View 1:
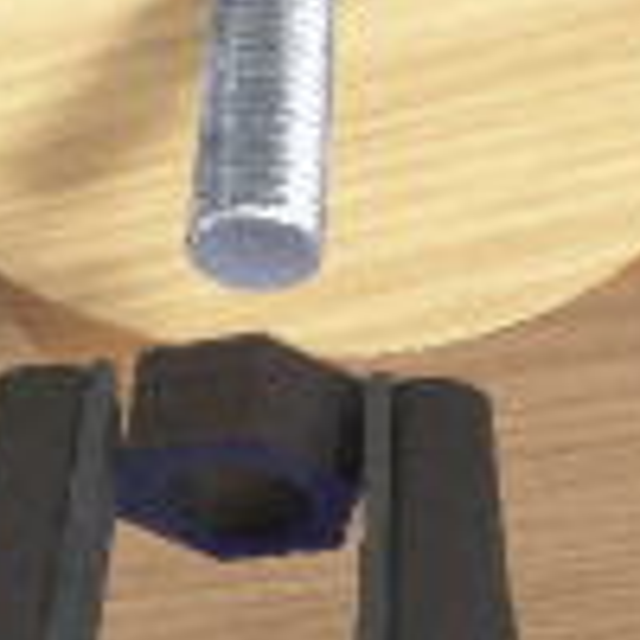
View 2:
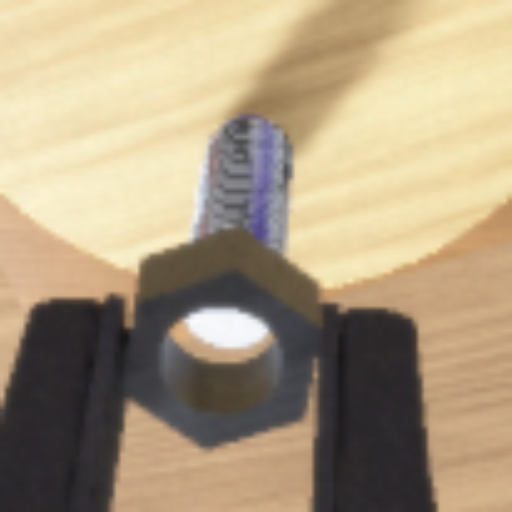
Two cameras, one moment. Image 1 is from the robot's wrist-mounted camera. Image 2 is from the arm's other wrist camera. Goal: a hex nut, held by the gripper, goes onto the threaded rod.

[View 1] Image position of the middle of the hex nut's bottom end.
[248, 396]
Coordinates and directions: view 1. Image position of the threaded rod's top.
[254, 254]
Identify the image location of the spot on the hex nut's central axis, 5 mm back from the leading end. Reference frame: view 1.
[240, 458]
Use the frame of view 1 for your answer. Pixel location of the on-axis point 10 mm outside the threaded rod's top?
[245, 370]
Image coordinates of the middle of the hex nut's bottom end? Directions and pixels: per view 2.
[223, 313]
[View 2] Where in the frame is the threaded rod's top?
[229, 308]
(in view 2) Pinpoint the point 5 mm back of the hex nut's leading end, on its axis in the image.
[222, 342]
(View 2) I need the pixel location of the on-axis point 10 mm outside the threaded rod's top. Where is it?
[222, 366]
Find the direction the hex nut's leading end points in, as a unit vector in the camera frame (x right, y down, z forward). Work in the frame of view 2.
[0.00, -0.32, 0.95]
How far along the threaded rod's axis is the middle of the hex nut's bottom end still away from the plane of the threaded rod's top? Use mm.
8.8 mm
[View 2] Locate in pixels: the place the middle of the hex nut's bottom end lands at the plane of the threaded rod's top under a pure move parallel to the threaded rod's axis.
[230, 263]
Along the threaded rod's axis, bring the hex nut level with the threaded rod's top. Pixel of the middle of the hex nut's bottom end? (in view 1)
[255, 296]
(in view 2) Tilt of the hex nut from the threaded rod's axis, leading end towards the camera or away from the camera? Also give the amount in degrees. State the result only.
away, 3°
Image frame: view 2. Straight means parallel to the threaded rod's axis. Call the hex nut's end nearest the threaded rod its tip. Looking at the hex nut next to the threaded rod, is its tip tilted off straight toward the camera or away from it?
Its tip is tilted off away from the camera.
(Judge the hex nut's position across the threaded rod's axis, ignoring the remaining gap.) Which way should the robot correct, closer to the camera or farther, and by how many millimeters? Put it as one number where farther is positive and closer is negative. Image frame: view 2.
+4.9 mm
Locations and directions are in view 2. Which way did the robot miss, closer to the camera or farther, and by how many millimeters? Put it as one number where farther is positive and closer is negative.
-4.9 mm
